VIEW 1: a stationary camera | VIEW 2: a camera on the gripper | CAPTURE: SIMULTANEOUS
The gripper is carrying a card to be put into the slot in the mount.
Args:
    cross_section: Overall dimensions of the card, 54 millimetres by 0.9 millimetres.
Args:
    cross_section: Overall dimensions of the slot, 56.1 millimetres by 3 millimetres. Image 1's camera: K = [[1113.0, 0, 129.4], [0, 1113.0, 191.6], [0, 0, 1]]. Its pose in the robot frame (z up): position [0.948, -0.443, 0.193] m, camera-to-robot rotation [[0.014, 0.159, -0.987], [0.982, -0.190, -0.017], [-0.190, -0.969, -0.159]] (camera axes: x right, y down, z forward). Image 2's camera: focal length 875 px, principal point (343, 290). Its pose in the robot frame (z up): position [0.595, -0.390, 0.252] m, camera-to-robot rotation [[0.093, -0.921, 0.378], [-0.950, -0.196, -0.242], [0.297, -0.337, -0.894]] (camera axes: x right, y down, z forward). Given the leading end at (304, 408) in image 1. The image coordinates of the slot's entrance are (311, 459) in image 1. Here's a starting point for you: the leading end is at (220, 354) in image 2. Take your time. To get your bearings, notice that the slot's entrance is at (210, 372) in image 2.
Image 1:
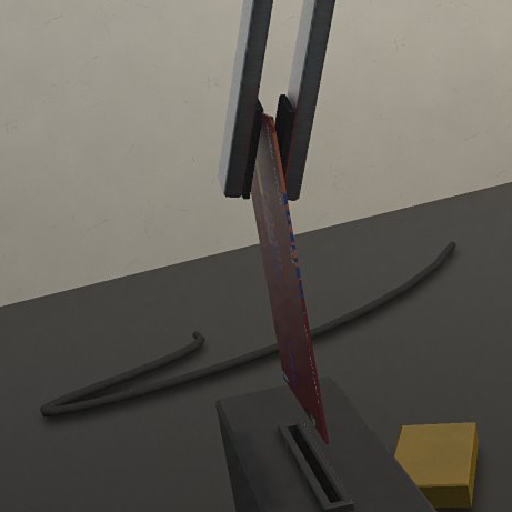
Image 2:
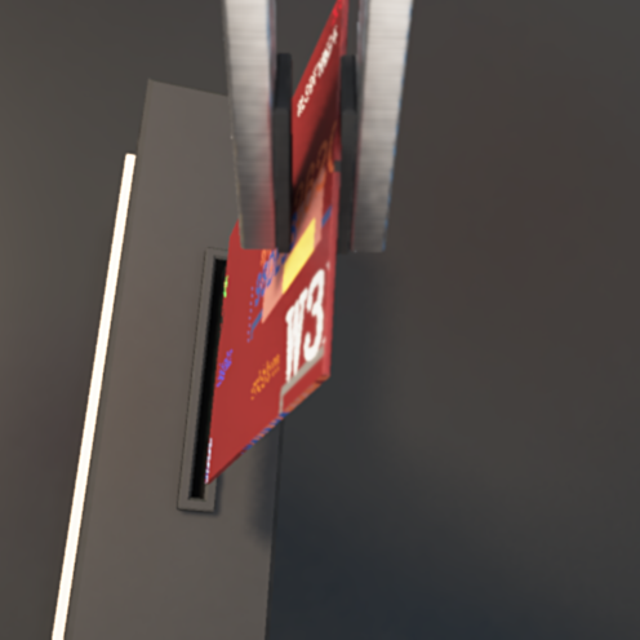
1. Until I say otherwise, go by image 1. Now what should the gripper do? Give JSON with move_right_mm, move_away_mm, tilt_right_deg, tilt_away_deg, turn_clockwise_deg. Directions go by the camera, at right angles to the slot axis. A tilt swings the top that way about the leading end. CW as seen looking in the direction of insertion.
{"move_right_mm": -0.4, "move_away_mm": -0.3, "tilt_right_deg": 0, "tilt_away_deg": 0, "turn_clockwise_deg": 0}
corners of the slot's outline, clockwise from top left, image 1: (286, 425), (295, 423), (341, 499), (330, 502)
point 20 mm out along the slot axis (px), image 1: (300, 392)
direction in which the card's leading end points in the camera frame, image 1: [0.19, 0.97, 0.16]
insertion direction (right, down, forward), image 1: [0.19, 0.97, 0.16]
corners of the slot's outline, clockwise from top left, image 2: (216, 257), (228, 259), (204, 498), (190, 497)
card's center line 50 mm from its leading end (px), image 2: (272, 268)
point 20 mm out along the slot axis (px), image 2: (226, 347)
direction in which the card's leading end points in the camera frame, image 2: [-0.29, 0.34, 0.89]
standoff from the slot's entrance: 15.2 mm
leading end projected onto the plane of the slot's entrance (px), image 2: (208, 372)
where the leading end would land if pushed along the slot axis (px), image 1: (313, 458)
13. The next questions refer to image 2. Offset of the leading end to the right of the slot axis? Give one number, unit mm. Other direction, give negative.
-0.5
